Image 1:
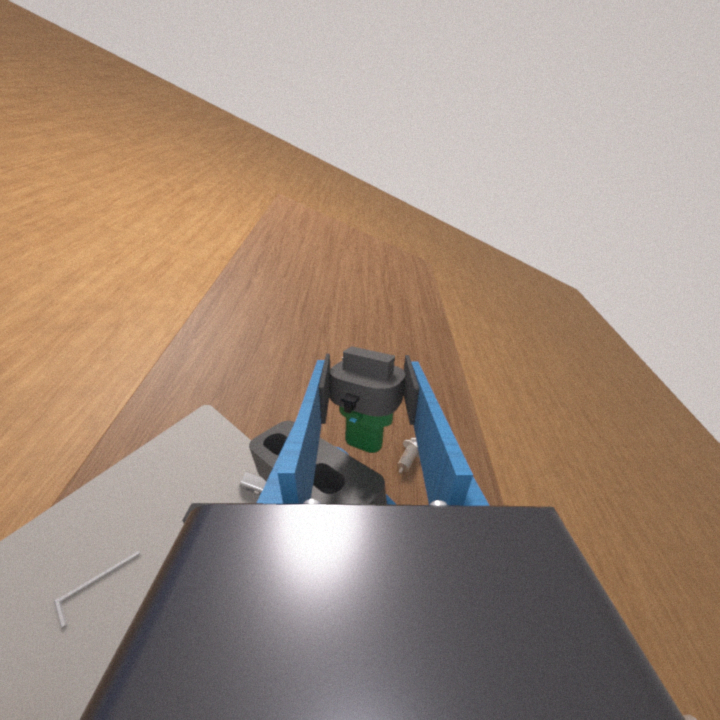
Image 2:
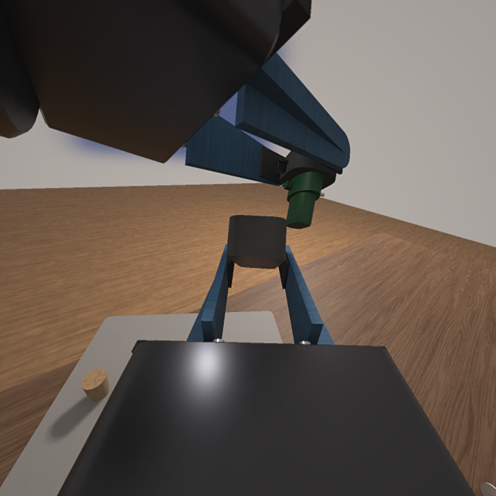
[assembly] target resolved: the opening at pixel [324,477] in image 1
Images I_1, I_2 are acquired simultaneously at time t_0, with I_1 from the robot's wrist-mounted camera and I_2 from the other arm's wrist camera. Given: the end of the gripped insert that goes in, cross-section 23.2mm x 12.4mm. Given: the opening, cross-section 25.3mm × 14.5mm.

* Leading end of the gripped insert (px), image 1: (363,443)
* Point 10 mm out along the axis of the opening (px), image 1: (321,463)
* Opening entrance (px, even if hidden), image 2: (254,229)
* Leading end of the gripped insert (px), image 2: (297,225)
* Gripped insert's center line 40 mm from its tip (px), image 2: (307,169)
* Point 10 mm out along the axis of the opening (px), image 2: (254,215)
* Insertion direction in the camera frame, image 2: [-0.07, 0.98, -0.16]
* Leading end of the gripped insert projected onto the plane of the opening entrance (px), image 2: (297,230)
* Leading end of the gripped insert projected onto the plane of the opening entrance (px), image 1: (363,447)
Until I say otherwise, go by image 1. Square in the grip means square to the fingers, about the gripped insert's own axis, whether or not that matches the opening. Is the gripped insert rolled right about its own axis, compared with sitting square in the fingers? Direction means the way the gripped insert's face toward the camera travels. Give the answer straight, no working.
No
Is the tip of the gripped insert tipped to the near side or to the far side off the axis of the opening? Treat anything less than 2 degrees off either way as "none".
none
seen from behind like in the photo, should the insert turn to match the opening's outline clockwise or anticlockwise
clockwise
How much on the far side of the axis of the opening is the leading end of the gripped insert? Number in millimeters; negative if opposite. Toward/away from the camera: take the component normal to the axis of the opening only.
16.6
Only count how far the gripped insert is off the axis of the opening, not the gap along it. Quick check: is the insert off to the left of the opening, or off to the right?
It's off to the right.
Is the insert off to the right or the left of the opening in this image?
The right
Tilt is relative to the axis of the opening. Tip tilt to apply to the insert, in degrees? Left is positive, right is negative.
-9°
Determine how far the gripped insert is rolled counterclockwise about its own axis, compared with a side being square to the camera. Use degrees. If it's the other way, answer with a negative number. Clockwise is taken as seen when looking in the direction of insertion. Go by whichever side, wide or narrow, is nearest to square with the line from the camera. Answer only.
-24
